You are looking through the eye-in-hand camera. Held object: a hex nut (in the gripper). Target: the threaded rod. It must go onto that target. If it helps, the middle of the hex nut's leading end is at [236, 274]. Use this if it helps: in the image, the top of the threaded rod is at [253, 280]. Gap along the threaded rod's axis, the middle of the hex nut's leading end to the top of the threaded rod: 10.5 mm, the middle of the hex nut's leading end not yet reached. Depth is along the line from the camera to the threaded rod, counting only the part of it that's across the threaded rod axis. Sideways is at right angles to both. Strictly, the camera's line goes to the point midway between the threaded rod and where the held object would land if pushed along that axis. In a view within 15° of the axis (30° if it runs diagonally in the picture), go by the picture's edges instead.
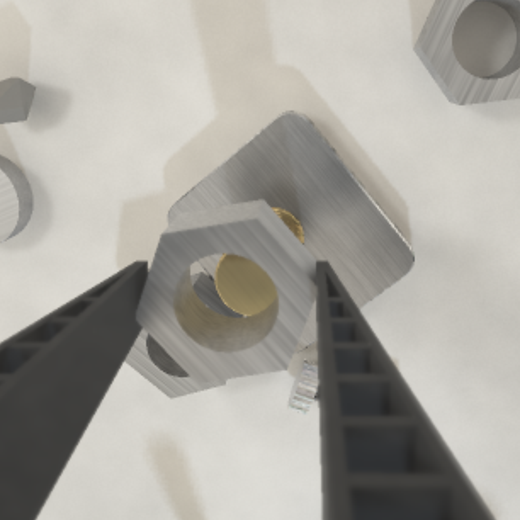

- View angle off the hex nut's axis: 21 degrees
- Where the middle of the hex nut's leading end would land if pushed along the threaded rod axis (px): [243, 262]

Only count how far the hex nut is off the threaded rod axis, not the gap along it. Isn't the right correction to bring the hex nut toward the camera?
No

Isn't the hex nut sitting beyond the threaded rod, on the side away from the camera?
No

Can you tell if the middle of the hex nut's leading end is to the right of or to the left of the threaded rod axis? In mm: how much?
Left, 5.1 mm
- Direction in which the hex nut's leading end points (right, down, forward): [0.01, -0.25, 0.97]
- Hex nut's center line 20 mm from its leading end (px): [226, 303]
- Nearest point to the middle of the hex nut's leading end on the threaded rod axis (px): [247, 294]

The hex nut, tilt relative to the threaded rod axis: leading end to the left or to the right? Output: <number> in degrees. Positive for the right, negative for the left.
-3

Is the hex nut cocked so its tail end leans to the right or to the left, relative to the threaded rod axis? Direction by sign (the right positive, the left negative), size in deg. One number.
3
